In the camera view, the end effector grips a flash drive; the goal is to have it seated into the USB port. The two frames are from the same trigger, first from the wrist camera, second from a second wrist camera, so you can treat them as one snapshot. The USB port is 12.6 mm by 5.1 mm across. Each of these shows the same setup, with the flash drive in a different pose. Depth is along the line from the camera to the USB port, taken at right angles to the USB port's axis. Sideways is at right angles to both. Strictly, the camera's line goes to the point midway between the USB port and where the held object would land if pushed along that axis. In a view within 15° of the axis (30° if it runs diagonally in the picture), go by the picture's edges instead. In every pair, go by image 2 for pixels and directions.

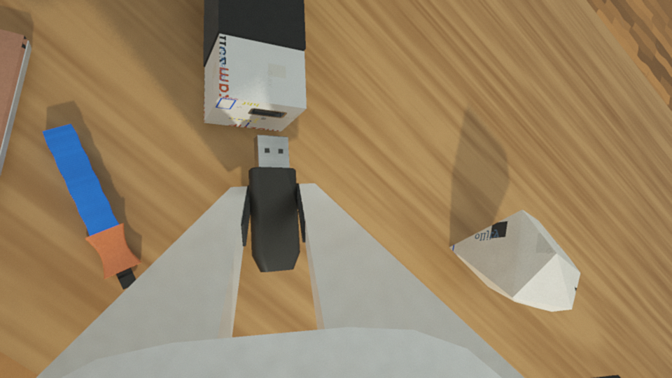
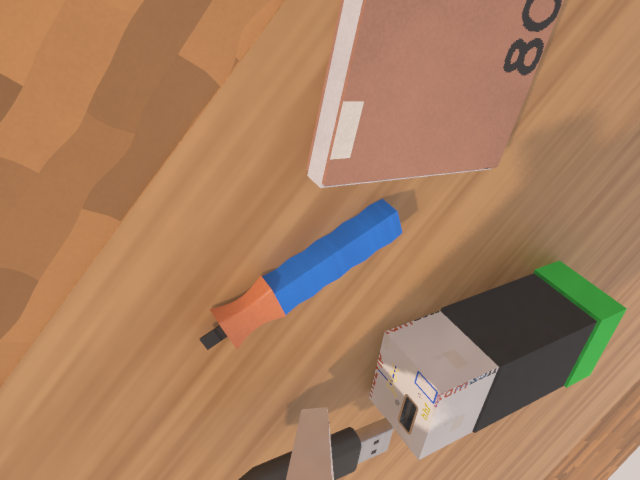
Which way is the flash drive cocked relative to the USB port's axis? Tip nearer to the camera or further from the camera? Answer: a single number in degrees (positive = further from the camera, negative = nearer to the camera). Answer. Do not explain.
-4
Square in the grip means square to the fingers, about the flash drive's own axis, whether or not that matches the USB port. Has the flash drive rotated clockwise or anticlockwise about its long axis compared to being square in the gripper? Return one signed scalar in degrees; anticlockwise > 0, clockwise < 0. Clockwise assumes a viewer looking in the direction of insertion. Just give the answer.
-23
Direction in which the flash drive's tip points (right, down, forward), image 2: [0.88, -0.23, 0.41]

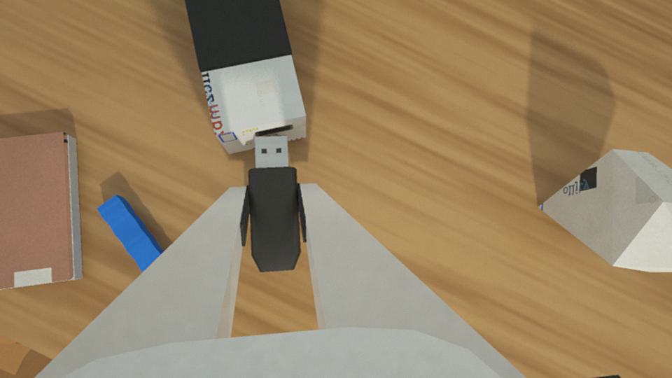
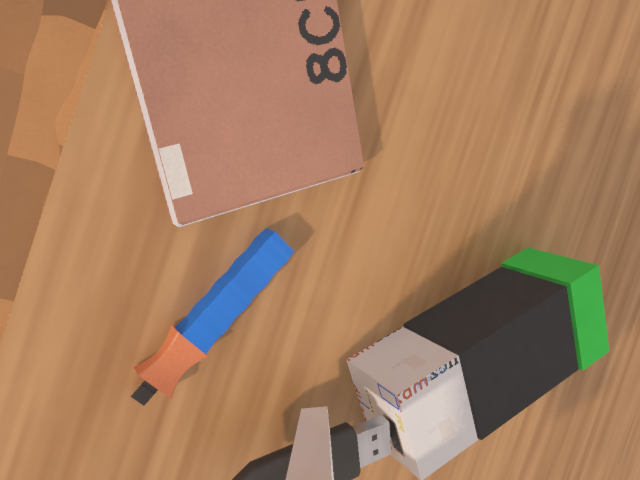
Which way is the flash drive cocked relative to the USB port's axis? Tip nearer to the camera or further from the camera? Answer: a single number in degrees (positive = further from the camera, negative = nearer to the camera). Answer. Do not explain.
+5
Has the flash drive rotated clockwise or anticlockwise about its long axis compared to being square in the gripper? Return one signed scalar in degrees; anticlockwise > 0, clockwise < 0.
0
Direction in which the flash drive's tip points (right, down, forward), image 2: [0.88, -0.23, 0.41]

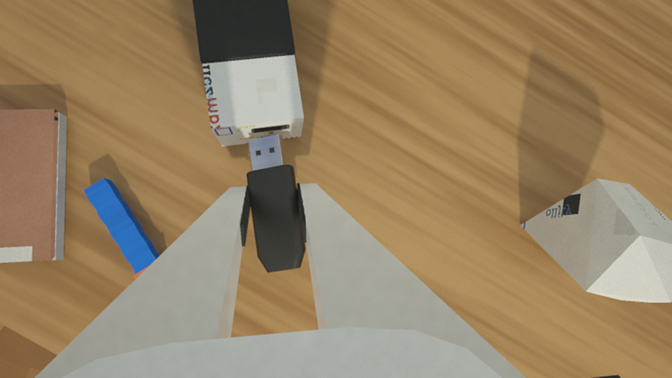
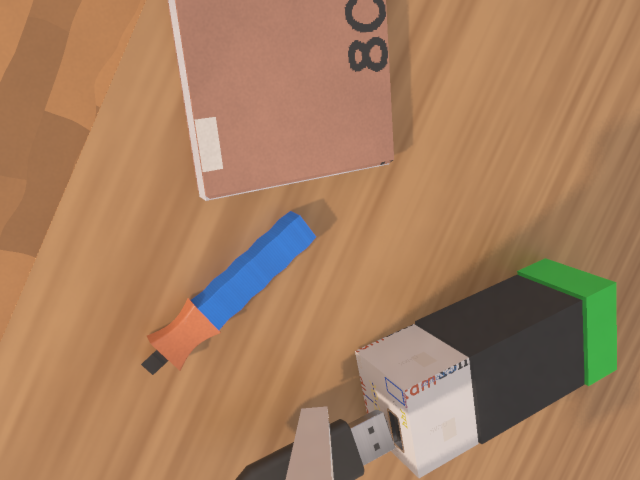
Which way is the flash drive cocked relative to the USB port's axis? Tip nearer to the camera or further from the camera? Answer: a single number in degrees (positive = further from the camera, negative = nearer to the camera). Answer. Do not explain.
0
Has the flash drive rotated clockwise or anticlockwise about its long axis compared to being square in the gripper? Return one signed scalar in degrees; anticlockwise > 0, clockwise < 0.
+19
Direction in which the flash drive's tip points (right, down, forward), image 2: [0.87, -0.32, 0.37]

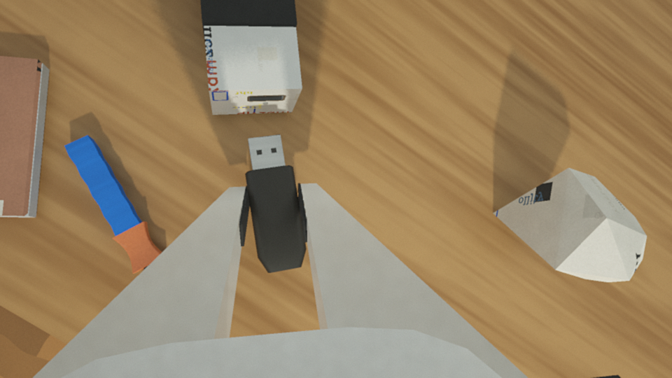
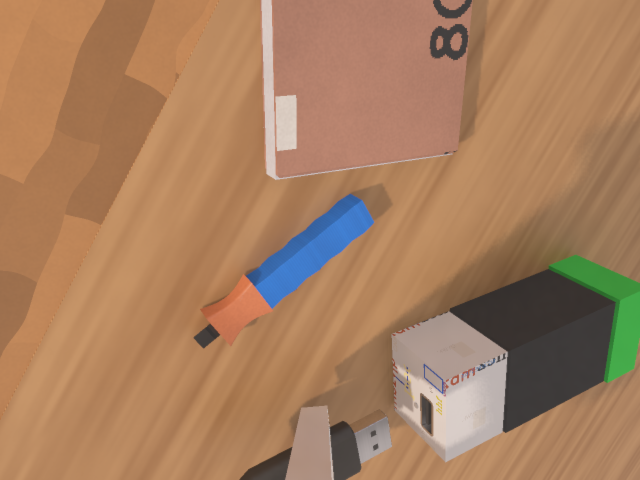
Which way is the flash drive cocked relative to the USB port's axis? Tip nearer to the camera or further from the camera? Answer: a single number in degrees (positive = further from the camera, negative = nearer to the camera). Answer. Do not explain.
-3
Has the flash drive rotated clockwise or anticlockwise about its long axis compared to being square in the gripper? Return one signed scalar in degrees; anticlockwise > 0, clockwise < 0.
-3
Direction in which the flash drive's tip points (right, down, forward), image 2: [0.87, -0.33, 0.36]

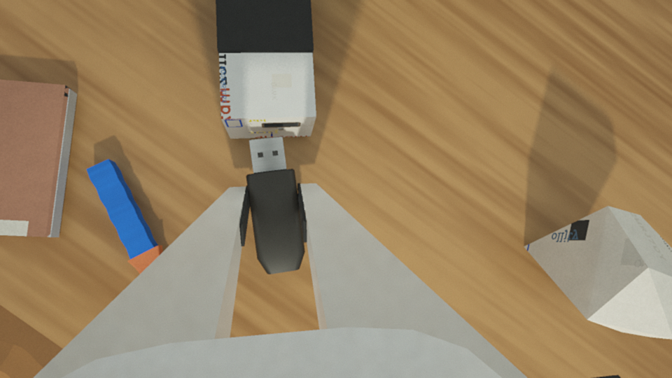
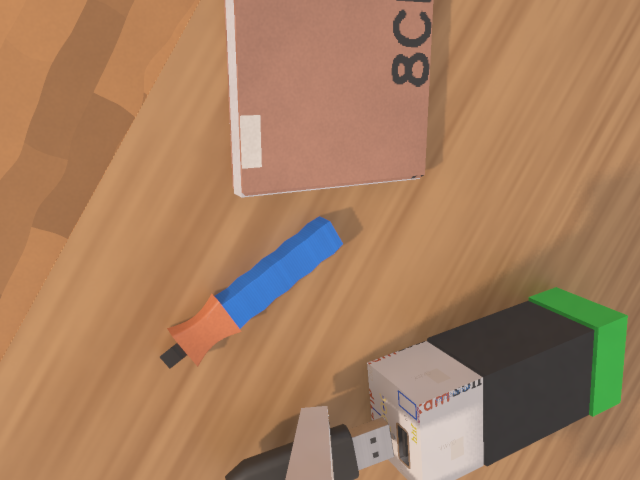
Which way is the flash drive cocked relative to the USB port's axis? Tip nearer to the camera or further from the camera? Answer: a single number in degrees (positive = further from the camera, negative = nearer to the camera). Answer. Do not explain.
-10
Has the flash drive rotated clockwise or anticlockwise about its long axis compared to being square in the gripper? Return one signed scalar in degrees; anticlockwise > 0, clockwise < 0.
0
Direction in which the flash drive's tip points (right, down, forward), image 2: [0.94, -0.26, 0.23]

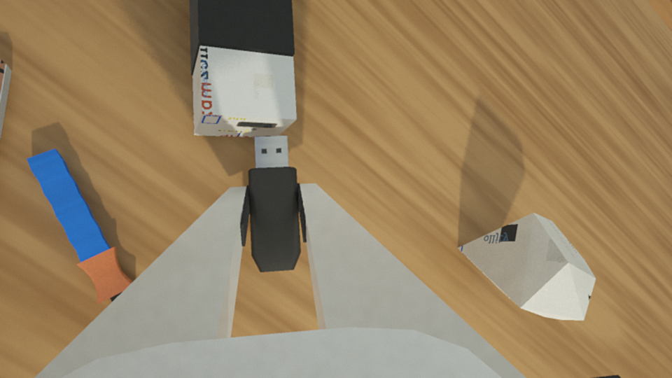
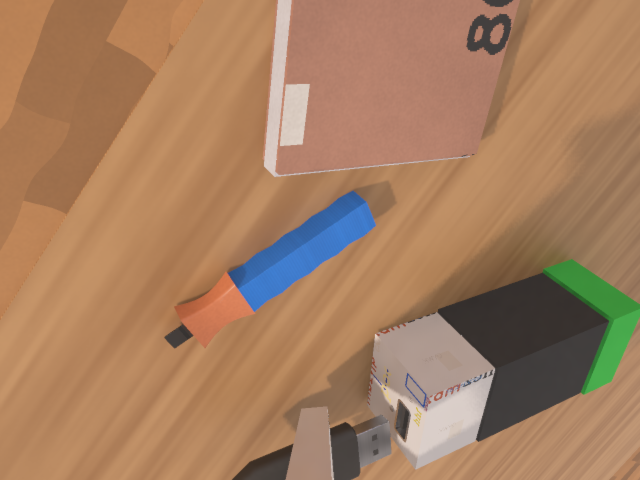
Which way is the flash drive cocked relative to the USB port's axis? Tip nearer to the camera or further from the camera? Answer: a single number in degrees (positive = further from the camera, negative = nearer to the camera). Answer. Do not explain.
0
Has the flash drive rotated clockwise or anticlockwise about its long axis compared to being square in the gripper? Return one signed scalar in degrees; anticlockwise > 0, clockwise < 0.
0
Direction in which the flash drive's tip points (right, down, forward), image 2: [0.88, -0.23, 0.41]
